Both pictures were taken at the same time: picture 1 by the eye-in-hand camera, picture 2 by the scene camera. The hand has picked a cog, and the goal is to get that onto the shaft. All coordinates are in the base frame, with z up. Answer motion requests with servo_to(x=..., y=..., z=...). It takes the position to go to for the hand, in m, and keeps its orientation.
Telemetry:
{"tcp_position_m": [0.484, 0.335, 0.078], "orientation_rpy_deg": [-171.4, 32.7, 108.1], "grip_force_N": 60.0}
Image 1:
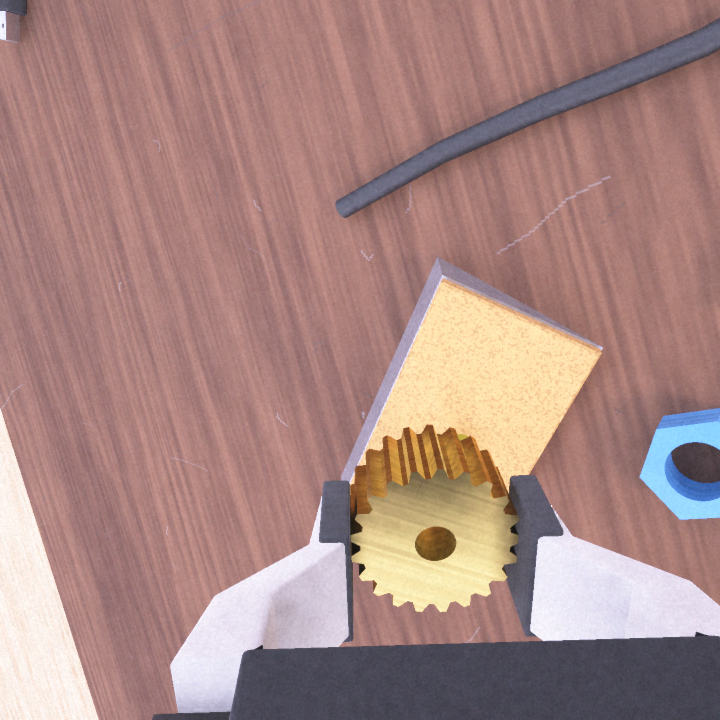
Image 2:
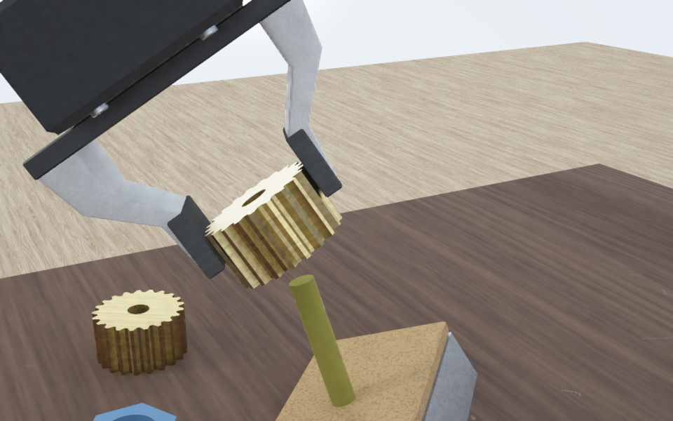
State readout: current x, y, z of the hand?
[0.484, 0.335, 0.078]
